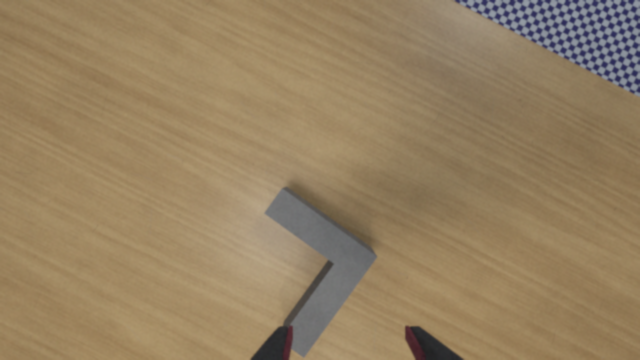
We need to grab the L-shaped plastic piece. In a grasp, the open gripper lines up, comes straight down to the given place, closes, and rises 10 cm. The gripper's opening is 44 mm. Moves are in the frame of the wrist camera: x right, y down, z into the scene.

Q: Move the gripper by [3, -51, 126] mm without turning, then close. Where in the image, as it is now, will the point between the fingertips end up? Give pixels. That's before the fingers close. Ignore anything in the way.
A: [338, 191]

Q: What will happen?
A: The fingers miss it, and close on air.

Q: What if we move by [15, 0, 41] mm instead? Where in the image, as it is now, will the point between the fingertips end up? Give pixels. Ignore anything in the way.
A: [371, 297]

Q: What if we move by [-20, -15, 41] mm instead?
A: [303, 266]

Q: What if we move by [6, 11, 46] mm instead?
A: [353, 314]

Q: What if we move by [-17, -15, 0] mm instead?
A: [305, 293]

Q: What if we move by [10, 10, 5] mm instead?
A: [372, 349]
